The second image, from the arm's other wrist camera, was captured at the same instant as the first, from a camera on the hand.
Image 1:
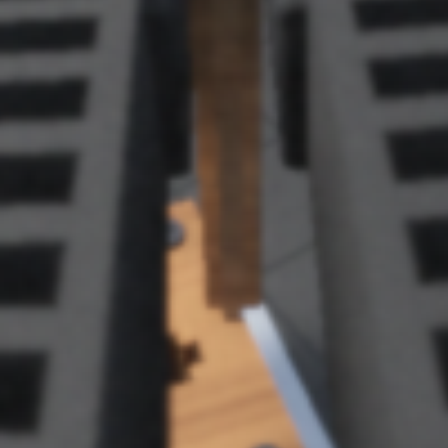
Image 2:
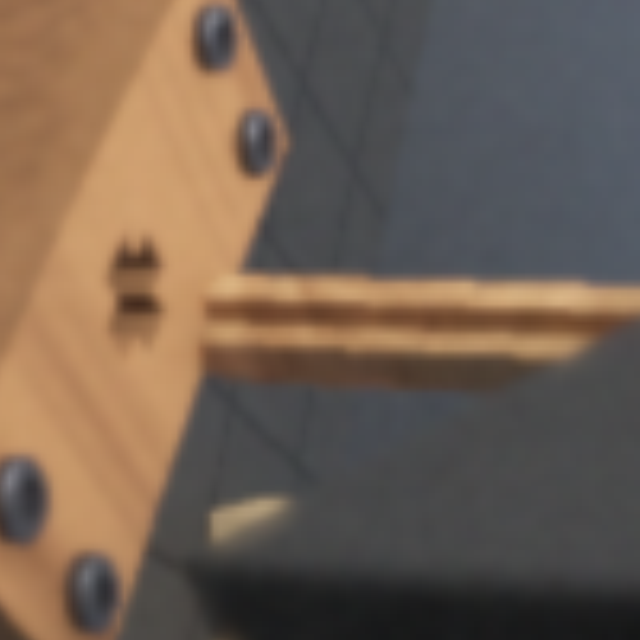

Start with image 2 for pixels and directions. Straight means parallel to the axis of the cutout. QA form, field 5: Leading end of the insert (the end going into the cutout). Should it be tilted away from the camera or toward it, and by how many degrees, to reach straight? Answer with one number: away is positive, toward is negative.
3°
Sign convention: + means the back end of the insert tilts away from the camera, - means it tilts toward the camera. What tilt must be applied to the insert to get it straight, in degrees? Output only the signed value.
-3
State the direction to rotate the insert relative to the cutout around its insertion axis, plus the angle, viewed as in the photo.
counterclockwise, 17°
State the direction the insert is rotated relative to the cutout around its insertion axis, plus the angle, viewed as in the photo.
clockwise, 17°
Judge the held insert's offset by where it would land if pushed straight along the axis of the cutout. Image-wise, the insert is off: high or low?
Low
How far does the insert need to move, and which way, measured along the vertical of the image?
2.0 mm toward the top
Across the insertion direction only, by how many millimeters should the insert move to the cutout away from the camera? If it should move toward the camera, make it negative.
-11.6 mm
